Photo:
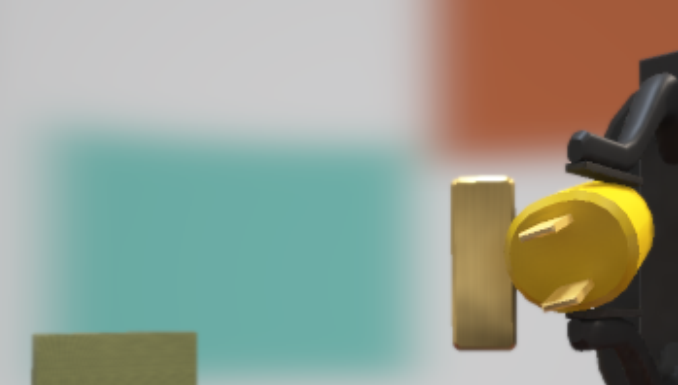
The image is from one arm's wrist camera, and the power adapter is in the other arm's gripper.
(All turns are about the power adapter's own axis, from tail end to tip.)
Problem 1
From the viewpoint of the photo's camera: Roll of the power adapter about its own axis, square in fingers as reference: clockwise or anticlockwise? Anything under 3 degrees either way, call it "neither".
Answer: Anticlockwise
